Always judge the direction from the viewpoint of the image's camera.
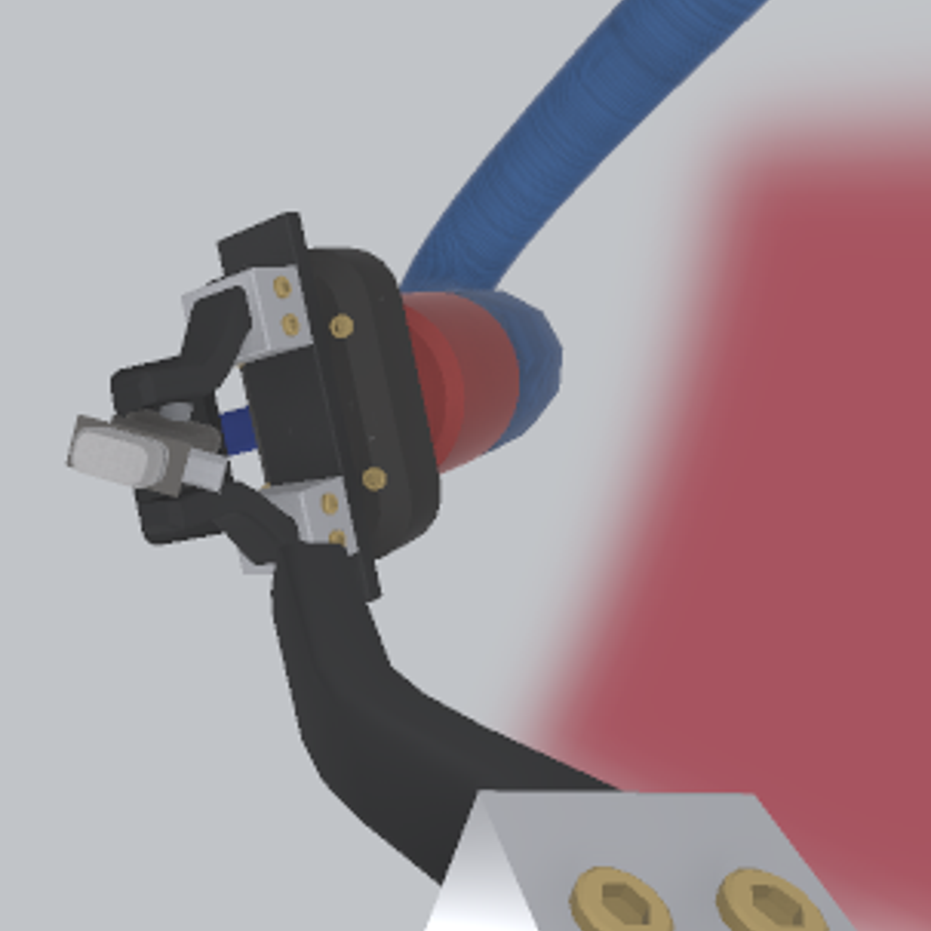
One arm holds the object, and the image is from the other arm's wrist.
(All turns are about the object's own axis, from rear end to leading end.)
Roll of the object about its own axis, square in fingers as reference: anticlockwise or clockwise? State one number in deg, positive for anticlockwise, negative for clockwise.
-27
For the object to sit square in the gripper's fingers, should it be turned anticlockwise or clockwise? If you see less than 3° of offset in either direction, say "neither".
anticlockwise
